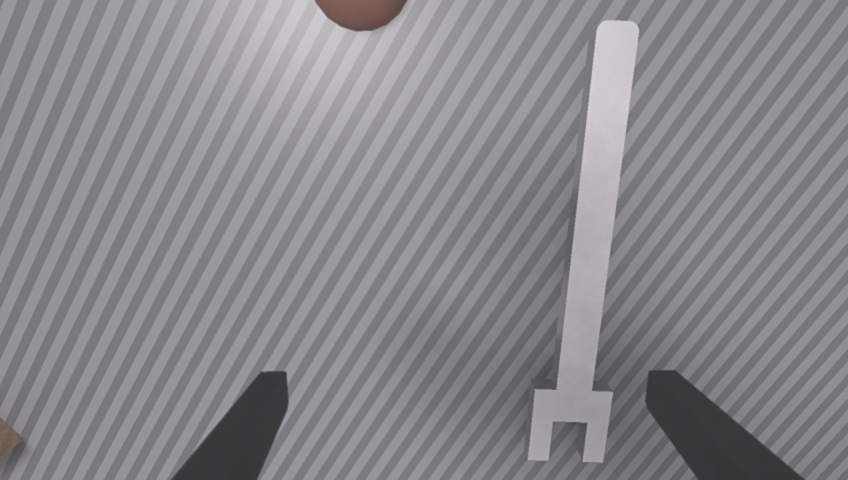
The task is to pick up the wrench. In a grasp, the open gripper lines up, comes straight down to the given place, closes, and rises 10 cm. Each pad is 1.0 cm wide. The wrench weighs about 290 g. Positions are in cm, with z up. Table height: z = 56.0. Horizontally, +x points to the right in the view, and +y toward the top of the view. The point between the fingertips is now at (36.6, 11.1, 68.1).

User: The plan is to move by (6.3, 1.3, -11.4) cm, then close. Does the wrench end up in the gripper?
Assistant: Yes
